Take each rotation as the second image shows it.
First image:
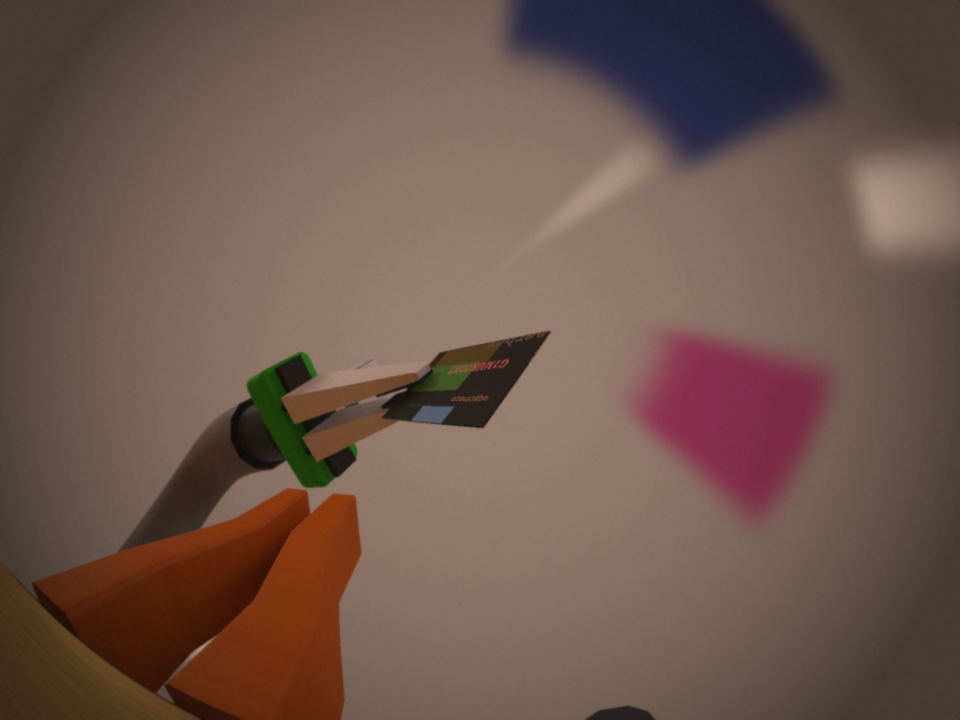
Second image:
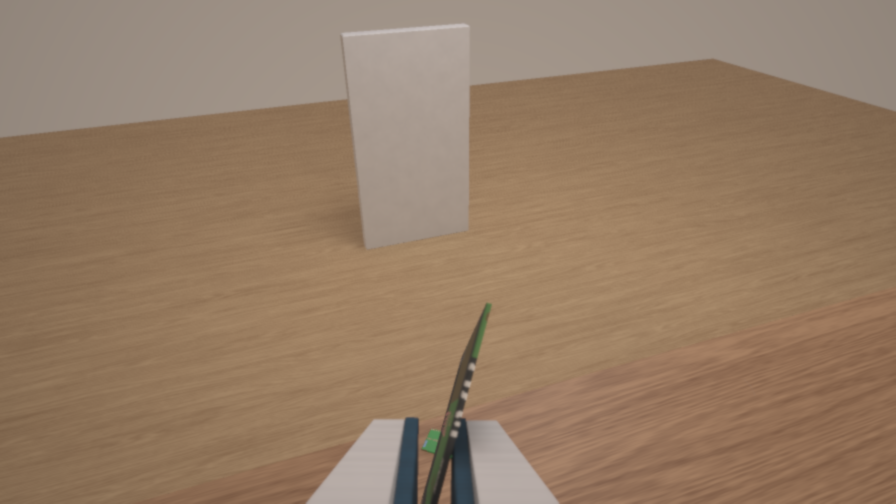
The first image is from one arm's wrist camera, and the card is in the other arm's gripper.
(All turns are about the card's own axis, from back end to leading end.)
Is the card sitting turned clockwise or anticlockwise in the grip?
clockwise

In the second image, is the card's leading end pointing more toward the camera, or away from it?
away
